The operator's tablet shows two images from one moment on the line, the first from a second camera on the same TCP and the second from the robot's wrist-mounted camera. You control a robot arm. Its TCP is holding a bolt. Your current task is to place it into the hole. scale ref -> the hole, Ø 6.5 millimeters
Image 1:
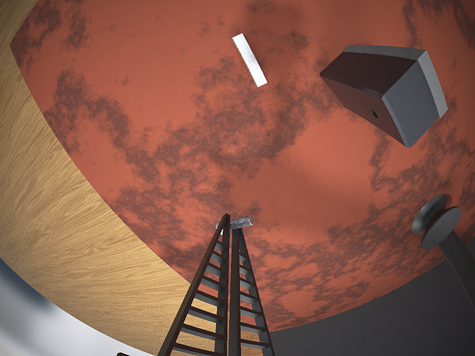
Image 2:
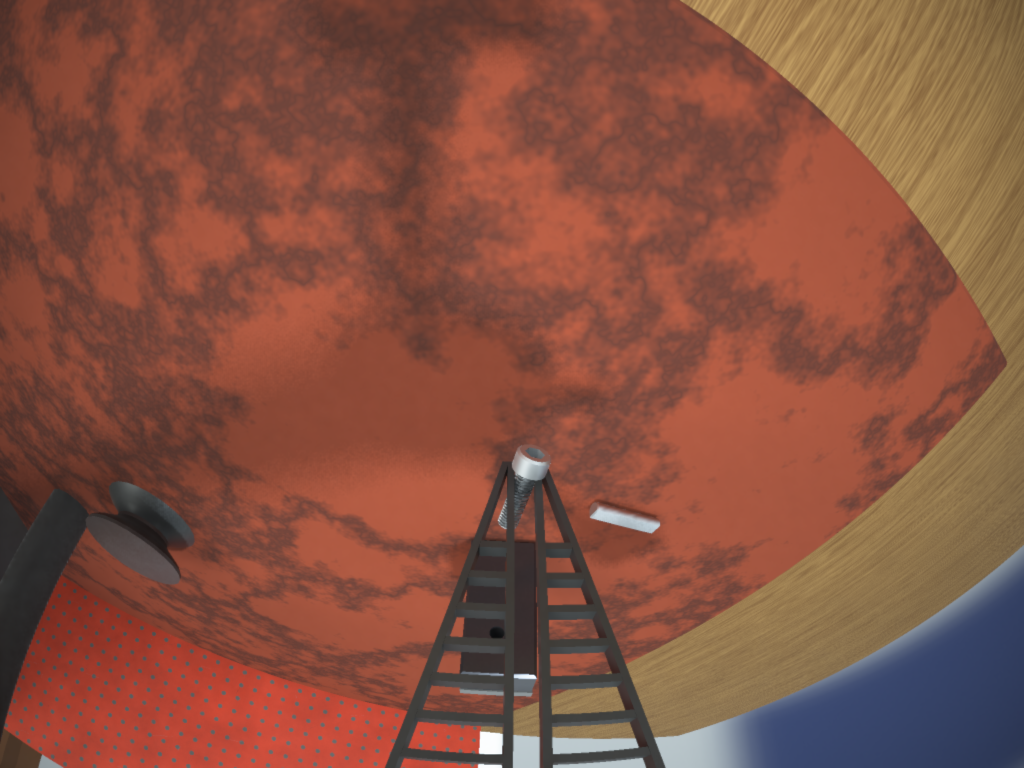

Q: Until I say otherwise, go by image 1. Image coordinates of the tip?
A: x=251, y=219
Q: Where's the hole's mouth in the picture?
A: x=373, y=113
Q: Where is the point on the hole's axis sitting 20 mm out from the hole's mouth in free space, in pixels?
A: x=346, y=138
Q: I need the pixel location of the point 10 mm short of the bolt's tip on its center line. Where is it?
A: x=238, y=223
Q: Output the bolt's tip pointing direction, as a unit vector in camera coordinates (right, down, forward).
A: [0.80, -0.32, -0.50]
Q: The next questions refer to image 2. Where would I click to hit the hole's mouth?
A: x=496, y=632
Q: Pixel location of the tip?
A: x=507, y=523
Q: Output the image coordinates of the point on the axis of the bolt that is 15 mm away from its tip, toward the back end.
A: x=523, y=481
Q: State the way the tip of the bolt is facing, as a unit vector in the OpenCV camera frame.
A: [-0.28, 0.88, 0.37]
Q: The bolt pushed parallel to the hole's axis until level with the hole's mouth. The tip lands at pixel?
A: x=496, y=634
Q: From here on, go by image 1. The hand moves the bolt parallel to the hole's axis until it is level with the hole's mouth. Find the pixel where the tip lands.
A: x=374, y=113
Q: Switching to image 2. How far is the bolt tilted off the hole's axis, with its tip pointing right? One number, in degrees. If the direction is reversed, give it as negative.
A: -13.0
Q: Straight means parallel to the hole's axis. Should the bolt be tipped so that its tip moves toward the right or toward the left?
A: Its tip should move toward the right.
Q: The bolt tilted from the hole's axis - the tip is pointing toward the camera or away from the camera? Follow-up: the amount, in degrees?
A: Toward, 16.5°
